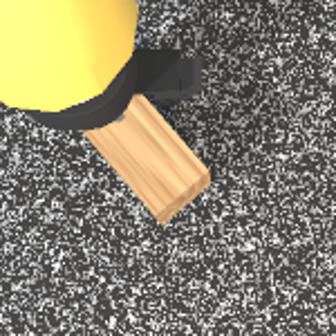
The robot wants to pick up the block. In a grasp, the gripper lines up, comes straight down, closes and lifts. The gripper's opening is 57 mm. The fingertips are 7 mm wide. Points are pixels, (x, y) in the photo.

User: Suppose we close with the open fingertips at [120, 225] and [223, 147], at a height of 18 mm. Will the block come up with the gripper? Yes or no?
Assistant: Yes
